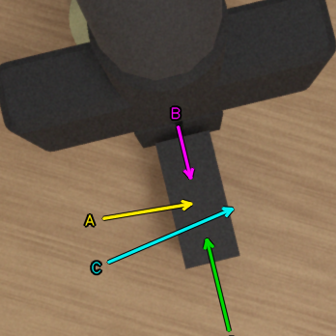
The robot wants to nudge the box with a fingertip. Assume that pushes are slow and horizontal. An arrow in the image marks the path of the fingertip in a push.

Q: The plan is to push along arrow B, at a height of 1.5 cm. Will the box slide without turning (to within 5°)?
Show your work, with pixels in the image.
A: The push goes from (178, 126) to (190, 177).
In the image, it goes mostly down.
The center of mass is at (197, 203).
The push's line passes through the center of mass.
Pushing down, through the center of mass, slides it with almost no turn.
Answer: Yes
